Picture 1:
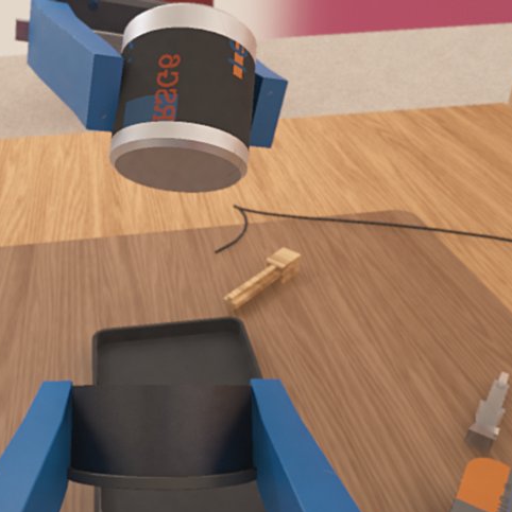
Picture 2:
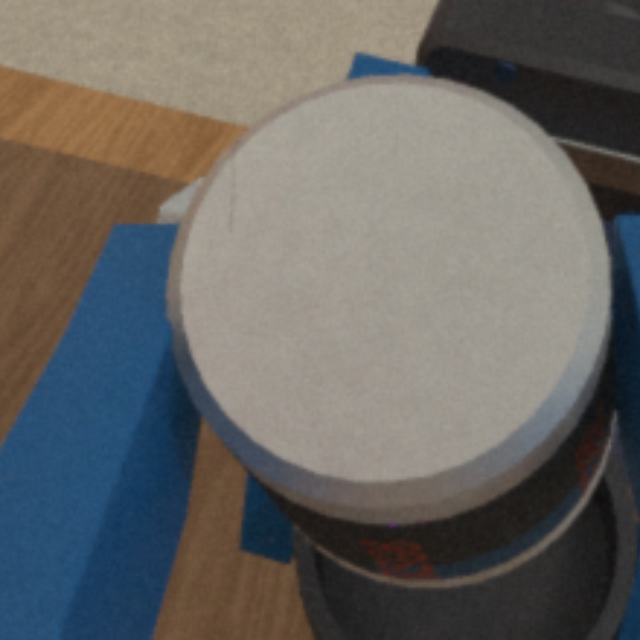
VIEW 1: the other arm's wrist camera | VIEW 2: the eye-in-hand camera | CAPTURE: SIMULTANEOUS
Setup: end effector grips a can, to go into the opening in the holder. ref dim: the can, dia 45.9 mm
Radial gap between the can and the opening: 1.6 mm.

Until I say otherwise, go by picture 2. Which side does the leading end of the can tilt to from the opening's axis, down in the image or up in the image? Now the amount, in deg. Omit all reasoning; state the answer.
Down, 2°
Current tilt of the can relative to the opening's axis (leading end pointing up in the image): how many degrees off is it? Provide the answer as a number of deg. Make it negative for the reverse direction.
-2
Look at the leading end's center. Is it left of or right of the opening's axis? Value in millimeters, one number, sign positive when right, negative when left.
-3.7
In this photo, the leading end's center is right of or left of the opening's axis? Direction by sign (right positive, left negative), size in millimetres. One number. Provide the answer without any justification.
-3.7
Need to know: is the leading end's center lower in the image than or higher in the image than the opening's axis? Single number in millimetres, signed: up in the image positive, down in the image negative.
5.0
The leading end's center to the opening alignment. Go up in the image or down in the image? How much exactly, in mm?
Down, 5.0 mm
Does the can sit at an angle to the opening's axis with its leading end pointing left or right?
Right
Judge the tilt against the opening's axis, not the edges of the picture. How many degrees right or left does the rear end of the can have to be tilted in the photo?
5° right.
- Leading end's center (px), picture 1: (177, 172)
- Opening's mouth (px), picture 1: (161, 385)
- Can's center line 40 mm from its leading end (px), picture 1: (188, 61)
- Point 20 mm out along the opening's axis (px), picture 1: (162, 322)
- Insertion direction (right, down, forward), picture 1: [0.00, 0.98, -0.20]
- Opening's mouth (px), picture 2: (463, 530)
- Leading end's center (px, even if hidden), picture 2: (432, 397)
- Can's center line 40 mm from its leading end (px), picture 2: (391, 294)
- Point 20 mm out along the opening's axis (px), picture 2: (463, 508)
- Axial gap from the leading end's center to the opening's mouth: 69.5 mm
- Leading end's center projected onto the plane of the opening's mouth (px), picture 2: (439, 498)
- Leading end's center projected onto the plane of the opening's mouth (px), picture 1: (178, 385)
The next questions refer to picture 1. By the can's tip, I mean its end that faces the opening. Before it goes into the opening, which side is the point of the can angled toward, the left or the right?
It's angled toward the left.
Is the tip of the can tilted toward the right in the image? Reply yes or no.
no
